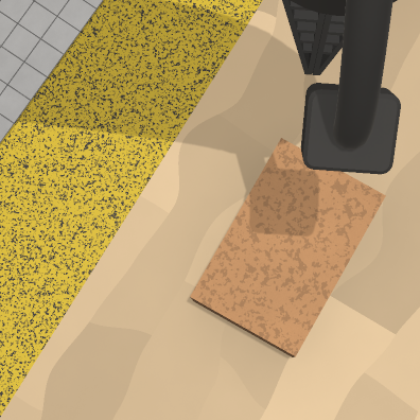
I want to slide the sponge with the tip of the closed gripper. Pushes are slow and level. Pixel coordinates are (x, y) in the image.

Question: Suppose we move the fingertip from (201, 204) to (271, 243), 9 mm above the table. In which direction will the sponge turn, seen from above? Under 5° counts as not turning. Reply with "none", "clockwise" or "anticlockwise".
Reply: none
